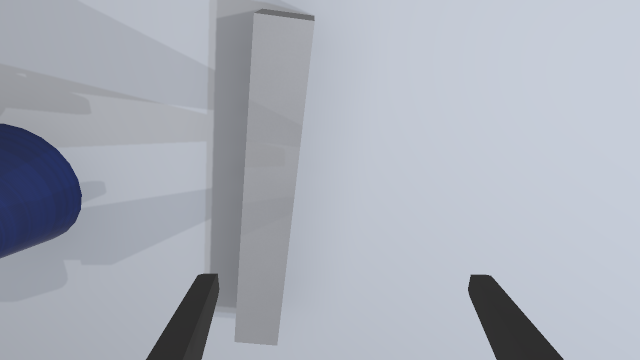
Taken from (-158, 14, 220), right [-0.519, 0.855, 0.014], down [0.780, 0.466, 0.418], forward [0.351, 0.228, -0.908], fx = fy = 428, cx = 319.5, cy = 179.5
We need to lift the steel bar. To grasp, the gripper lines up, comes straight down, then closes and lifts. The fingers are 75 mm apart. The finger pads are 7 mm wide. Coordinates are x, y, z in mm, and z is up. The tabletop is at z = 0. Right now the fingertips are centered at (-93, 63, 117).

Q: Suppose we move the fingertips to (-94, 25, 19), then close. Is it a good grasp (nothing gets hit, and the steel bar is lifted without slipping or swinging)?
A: No

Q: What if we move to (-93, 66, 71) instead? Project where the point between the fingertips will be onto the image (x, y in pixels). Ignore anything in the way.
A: (342, 211)

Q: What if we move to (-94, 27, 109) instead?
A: (242, 211)
